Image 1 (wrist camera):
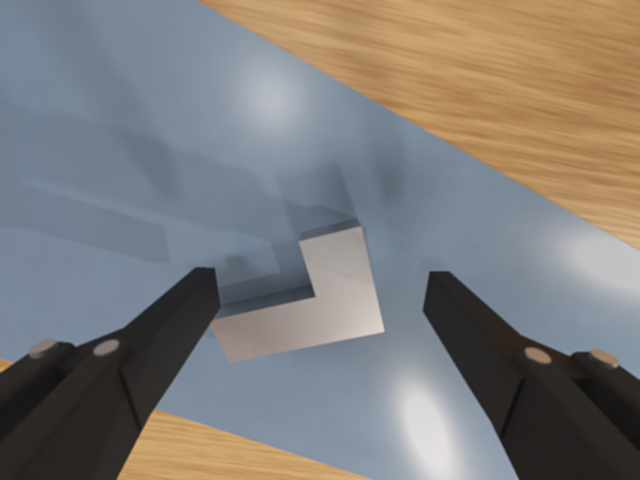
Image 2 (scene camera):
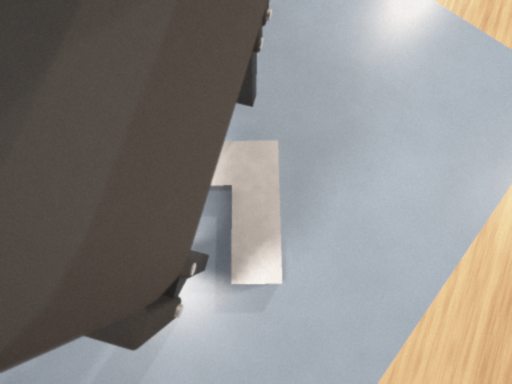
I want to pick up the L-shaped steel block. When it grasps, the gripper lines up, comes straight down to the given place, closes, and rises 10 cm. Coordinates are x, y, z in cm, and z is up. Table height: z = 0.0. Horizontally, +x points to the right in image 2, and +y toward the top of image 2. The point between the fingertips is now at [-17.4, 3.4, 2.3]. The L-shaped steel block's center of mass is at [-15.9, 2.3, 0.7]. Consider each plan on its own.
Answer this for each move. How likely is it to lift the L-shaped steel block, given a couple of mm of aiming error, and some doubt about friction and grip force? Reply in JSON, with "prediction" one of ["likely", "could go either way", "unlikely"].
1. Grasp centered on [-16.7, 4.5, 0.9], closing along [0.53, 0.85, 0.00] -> {"prediction": "could go either way"}
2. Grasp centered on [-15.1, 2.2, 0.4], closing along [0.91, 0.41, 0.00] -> {"prediction": "likely"}
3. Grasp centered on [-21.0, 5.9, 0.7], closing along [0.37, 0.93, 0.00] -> {"prediction": "unlikely"}
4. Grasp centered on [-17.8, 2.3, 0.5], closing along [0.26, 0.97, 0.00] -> {"prediction": "likely"}
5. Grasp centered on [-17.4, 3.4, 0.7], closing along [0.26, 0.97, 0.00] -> {"prediction": "likely"}
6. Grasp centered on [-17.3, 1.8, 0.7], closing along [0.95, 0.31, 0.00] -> {"prediction": "likely"}
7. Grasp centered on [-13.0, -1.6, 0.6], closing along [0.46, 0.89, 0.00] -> {"prediction": "unlikely"}
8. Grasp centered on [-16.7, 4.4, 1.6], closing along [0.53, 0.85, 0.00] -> {"prediction": "unlikely"}
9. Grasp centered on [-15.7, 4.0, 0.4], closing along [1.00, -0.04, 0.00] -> {"prediction": "likely"}
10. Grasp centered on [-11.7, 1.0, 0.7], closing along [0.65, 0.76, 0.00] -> {"prediction": "unlikely"}
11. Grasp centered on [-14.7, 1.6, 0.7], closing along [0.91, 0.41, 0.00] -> {"prediction": "likely"}
